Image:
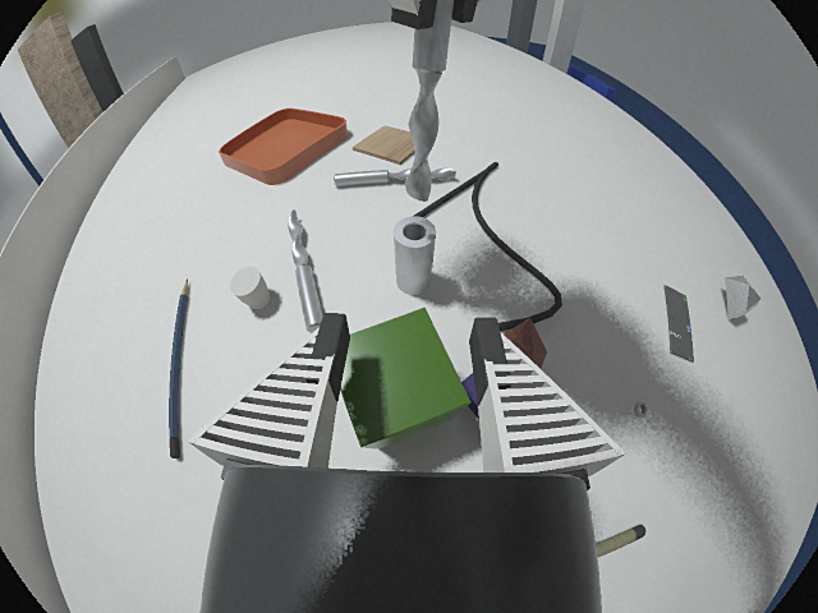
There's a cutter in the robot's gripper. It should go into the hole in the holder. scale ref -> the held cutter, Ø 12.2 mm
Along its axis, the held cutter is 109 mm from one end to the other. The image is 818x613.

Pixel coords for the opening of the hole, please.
(414, 231)

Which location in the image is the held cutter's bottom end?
(417, 195)

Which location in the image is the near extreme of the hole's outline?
(414, 239)

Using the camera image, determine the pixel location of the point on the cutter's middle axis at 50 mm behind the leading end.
(426, 94)

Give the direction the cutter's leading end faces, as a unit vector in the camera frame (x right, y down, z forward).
[-0.05, 0.55, 0.83]

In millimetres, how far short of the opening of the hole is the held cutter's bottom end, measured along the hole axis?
27.0 mm

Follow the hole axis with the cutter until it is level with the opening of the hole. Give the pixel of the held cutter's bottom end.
(416, 233)

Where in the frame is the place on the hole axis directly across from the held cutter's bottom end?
(415, 193)

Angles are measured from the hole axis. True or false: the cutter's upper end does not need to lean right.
true

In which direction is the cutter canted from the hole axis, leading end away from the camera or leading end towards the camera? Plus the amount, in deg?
towards, 5.4°

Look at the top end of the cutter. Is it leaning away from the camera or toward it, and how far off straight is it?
Away from the camera, 5.4 degrees

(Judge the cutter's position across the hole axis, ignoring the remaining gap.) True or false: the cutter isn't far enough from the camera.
True

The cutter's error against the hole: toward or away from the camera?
Toward

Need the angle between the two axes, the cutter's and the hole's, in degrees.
6.1°
